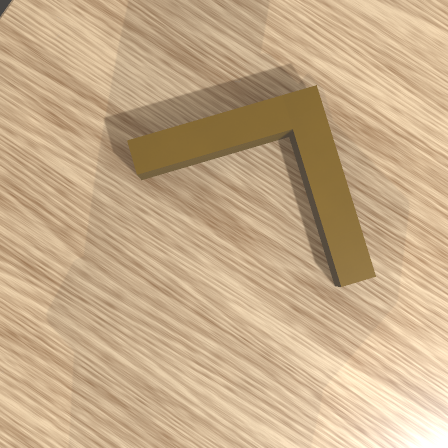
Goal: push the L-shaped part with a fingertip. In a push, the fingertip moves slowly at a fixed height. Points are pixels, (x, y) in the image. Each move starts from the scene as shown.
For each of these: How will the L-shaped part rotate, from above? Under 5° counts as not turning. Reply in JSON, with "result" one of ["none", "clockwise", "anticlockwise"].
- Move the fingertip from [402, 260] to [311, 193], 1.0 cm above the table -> {"result": "clockwise"}
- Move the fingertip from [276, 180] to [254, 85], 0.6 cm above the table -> {"result": "none"}
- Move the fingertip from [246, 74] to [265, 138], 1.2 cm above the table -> {"result": "none"}
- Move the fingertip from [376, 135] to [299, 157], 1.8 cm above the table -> {"result": "none"}
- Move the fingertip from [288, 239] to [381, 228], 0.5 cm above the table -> {"result": "anticlockwise"}
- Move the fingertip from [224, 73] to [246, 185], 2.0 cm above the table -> {"result": "anticlockwise"}
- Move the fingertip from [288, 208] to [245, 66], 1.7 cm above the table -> {"result": "none"}
